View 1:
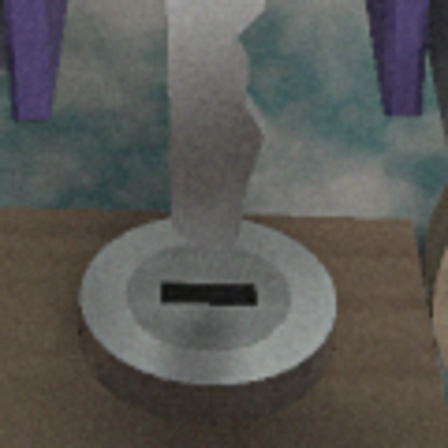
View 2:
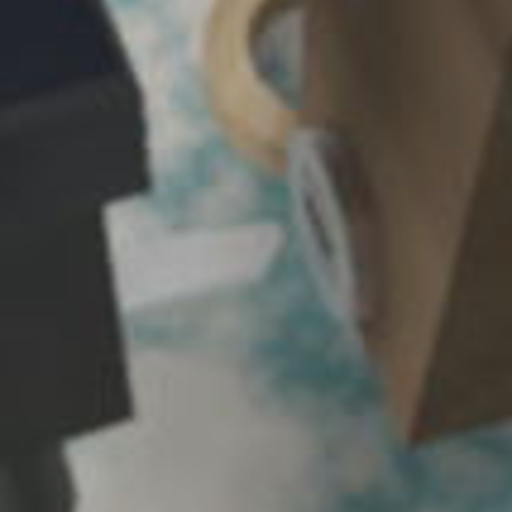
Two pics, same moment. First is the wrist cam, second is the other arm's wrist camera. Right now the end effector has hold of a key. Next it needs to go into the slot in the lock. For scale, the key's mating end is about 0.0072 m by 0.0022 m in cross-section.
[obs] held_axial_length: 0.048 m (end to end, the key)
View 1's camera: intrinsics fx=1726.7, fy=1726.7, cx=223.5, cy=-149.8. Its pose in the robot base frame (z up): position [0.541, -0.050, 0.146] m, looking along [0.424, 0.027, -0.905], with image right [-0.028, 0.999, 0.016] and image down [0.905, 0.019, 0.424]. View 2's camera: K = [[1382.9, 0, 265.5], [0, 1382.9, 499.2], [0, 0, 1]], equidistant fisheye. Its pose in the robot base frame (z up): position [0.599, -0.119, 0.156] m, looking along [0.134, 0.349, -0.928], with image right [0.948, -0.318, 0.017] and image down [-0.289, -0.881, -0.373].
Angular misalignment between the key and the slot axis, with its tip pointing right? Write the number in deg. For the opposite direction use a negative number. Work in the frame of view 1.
3
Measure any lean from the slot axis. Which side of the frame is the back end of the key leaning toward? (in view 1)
Left
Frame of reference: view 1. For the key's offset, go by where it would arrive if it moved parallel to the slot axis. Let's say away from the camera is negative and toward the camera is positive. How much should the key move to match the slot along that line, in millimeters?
+0.8 mm
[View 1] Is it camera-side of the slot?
No.
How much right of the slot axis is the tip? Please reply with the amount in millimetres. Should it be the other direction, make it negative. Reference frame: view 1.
0.6
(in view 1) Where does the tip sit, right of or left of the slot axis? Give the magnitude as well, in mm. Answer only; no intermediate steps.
Right, 0.6 mm
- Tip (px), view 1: (218,249)
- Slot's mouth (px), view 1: (208,294)
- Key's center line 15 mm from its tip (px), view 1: (217,89)
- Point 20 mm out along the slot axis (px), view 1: (220,82)
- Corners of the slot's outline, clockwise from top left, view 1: (160,282), (256,285), (257,307), (160,304)
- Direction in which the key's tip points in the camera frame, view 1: [0.01, 0.90, 0.43]
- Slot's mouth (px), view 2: (319,227)
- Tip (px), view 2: (280,235)
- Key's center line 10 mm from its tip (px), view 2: (188,263)
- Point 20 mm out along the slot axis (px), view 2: (130,275)
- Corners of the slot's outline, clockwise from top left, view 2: (307,190), (331,250), (330,264), (306,205)
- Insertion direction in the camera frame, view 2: [0.95, -0.27, 0.13]
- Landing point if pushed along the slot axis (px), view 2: (316,226)
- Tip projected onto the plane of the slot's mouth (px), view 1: (216,288)
